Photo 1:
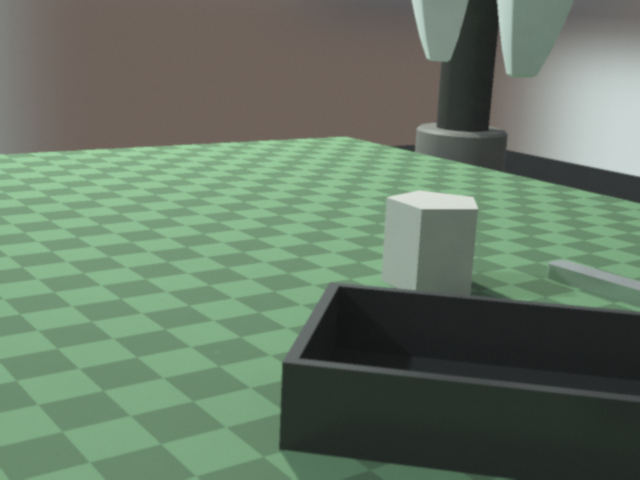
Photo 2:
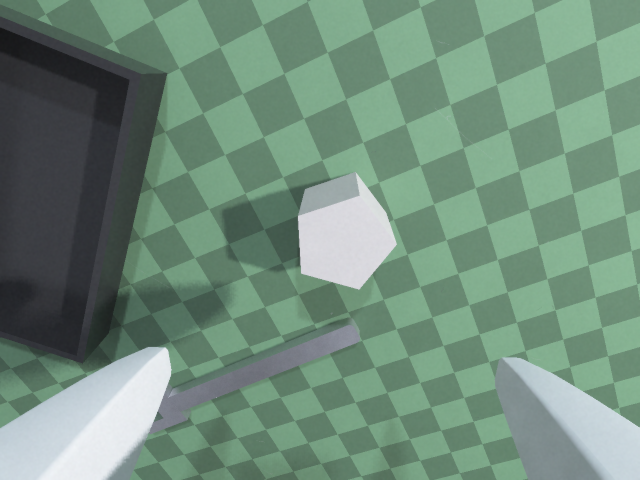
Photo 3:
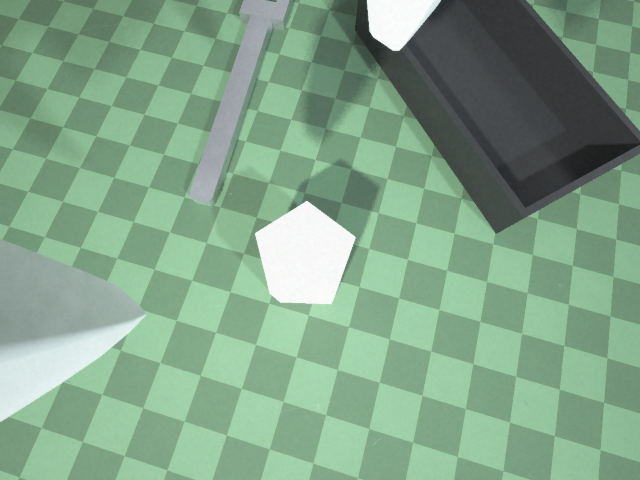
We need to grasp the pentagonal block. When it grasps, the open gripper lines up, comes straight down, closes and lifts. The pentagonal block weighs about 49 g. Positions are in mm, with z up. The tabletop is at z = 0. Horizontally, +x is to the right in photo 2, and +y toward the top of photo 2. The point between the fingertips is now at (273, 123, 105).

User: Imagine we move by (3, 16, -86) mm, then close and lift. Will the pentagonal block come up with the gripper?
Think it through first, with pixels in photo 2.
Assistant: Open fingertips: (238, 217) and (444, 221)
Their height above the table: 18 mm
Way in: clear.
The fingers overlap it by 23 mm from their tips.
Width at the pads: 42 mm
Once gripped, the pads press on it head-on.
Weight: about 49 g
Center of mass: (342, 227), 4 mm horizontally from the middle of where it's gripped
The pads can hold that.
Answer: Yes
